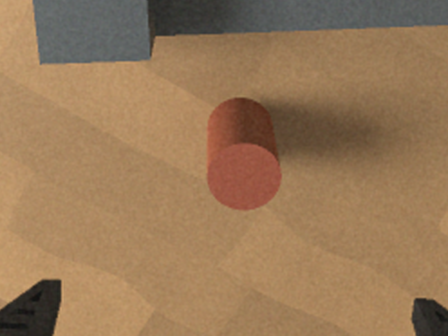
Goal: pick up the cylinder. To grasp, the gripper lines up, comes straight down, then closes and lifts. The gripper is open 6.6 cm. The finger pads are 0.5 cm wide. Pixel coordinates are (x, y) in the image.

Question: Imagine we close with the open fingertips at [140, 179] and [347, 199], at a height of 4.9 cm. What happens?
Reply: The fingers miss it, and close on air.
